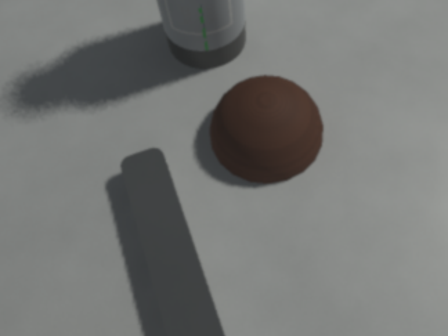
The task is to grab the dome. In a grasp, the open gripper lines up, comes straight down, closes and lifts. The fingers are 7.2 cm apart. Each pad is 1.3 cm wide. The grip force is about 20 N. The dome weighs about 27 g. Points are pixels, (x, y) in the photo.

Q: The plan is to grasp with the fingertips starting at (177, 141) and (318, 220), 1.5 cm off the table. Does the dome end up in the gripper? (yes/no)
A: no
